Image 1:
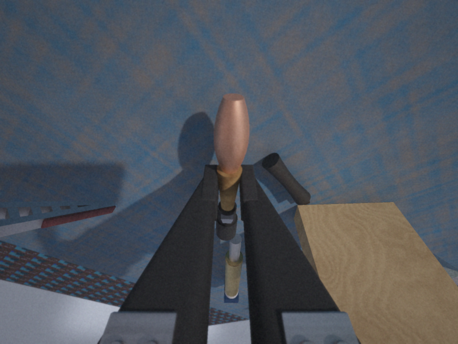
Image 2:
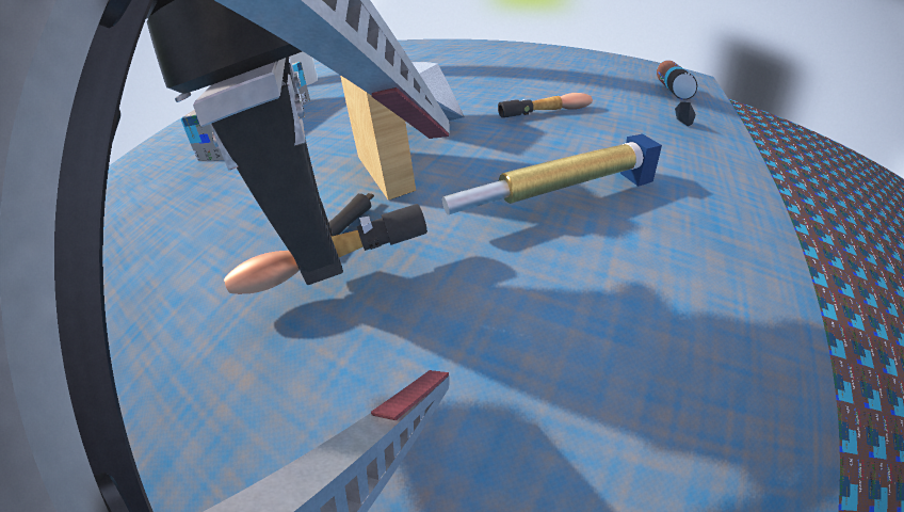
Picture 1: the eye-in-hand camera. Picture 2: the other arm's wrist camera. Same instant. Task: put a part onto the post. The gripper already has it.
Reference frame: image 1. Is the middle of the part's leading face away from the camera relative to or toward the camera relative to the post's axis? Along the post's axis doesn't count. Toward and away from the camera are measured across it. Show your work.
Image 1: leading end at (226, 231), post at (235, 238)
Image 2: leading end at (422, 218), post at (445, 205)
Let g be the gap along the axis, d the offset away from image 1's camera, and s the offset to the right in image 1
s ≈ -7.0 mm
In image 1 it looks 3.8 mm out along the axis: 0.48 g + 0.88 d + 0.04 s = 3.8
In image 2 it looks 11.1 mm out along the axis: 0.97 g + 0.16 d + 0.2 s = 11.1
Solving: g = 13.3 mm, d = -2.6 mm
Answer: Toward
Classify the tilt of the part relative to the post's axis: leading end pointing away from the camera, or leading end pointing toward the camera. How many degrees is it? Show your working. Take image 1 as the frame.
If it were straight, the part would be seen about 30° from end-on
It's seen about 32° from end-on
Its tail end leans 32 - 30 = 2° away from the camera, so its leading end points toward the camera
Answer: 2° toward
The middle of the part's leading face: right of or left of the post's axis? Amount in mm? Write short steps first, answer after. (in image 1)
Leading end at (226, 231), post at (235, 238)
Gap along the axis ≈ 13.3 mm
Pushed straight on, it lands at (225, 241)
Its miss has a component of 9.6 px left
Scale that way ≈ 1.38 px/mm
Offset = 9.6 / 1.38 = 7.0 mm
Answer: 7.0 mm left
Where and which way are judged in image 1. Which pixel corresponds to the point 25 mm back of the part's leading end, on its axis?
(227, 208)
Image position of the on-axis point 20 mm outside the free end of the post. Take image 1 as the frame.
(236, 223)
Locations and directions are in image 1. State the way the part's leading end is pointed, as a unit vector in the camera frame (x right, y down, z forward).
[-0.04, 0.75, 0.66]
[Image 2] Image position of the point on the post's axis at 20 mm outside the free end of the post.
(403, 218)
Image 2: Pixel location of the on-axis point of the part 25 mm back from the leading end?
(366, 236)
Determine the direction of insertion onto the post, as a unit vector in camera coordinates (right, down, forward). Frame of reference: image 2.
[0.92, -0.31, 0.23]
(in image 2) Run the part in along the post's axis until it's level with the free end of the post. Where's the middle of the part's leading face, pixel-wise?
(451, 209)
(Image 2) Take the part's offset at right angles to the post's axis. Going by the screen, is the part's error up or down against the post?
The error is down on the screen.
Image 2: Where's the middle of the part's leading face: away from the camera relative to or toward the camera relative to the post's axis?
Toward
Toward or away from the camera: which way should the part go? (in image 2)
Away from the camera
